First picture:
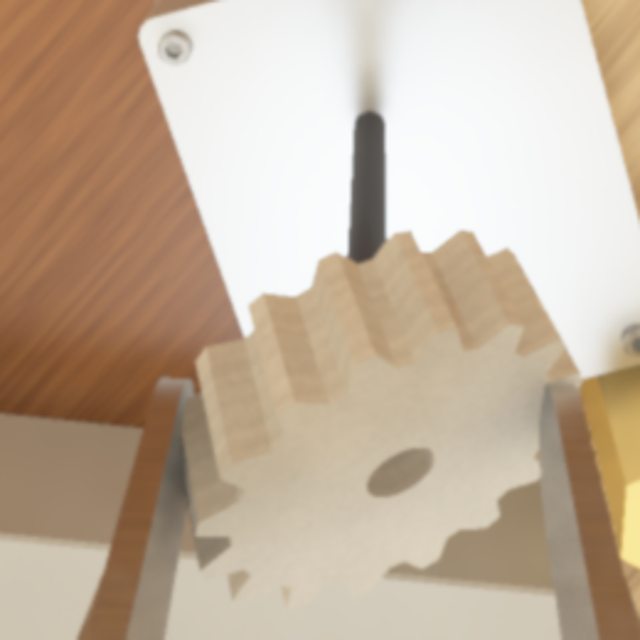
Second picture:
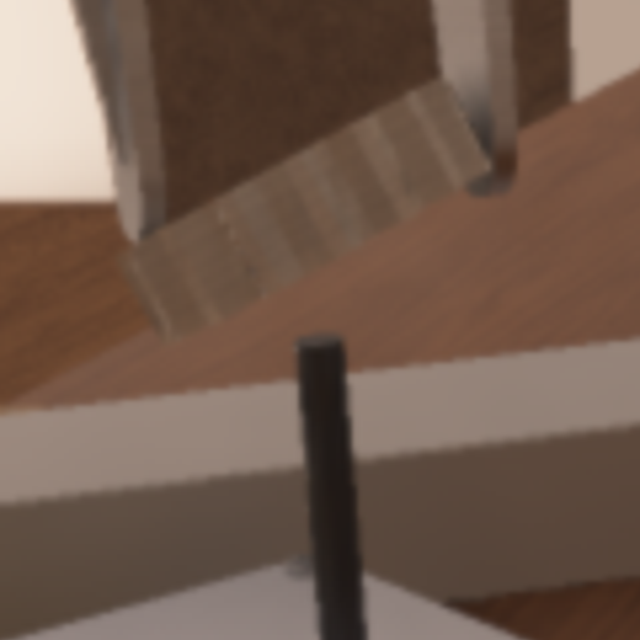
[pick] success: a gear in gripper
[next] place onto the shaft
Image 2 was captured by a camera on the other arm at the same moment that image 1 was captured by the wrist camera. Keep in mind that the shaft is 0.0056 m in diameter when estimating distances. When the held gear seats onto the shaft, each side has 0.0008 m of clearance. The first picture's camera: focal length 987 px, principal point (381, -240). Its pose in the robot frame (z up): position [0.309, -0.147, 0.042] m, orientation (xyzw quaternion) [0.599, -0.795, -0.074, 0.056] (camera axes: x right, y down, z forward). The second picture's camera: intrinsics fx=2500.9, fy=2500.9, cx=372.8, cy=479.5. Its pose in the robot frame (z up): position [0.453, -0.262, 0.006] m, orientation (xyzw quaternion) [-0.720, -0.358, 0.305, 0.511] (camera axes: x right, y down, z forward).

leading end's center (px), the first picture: (363, 367)
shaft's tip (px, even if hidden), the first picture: (365, 342)
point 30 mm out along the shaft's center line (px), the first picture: (360, 601)
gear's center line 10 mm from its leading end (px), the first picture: (397, 462)
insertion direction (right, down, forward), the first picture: [0.00, -0.19, 0.98]
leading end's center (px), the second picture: (328, 255)
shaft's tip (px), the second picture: (319, 339)
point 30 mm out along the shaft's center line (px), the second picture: (297, 68)
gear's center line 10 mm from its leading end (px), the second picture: (283, 173)
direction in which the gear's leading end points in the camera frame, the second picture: [0.48, 0.87, 0.12]
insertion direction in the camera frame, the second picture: [0.07, 0.95, 0.29]
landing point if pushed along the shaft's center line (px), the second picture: (336, 351)
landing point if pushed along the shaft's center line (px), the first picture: (364, 296)
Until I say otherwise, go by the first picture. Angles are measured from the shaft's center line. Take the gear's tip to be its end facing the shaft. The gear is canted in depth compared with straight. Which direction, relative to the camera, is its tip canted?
Toward the camera
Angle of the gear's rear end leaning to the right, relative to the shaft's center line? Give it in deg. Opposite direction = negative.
21
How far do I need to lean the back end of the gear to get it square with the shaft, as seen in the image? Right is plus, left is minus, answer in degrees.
-21°
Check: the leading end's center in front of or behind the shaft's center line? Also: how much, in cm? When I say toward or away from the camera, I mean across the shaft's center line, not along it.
in front, 0.63 cm
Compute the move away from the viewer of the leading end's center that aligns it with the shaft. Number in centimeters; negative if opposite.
0.63
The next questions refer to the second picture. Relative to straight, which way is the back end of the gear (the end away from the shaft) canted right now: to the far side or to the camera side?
Far side
